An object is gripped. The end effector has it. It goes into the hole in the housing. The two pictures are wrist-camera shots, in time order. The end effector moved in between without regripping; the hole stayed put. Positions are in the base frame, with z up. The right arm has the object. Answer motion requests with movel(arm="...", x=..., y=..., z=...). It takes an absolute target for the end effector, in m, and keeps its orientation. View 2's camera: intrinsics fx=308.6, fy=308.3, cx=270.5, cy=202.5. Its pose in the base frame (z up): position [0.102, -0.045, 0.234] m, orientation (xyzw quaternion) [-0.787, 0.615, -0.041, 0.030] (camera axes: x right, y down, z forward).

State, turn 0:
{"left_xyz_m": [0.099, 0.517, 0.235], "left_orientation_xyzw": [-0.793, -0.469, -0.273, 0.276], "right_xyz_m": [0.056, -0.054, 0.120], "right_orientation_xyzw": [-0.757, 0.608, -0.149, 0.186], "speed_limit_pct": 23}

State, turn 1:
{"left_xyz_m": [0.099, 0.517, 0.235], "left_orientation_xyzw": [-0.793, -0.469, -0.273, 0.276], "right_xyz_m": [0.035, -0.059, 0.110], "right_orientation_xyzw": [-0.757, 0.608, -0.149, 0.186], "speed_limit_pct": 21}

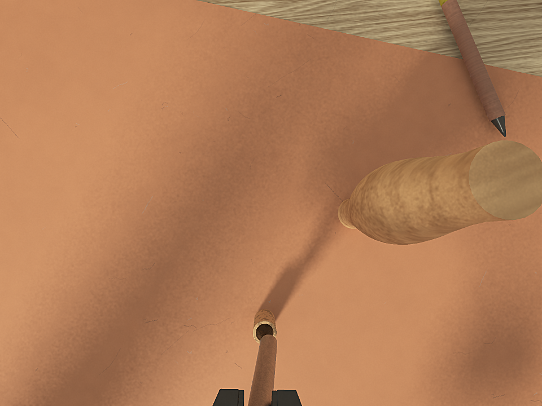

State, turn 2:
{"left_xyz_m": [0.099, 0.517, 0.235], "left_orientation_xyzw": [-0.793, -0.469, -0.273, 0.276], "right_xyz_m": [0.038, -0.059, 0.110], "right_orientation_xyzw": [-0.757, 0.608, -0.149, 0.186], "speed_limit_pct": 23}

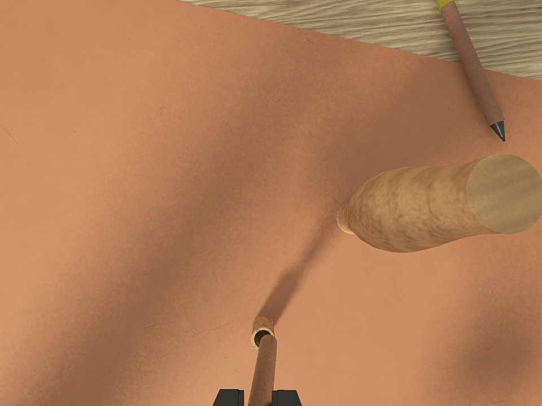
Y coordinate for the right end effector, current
-0.059
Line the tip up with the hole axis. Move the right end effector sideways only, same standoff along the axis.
movel(arm="right", x=0.037, y=-0.056, z=0.110)
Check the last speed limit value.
23%
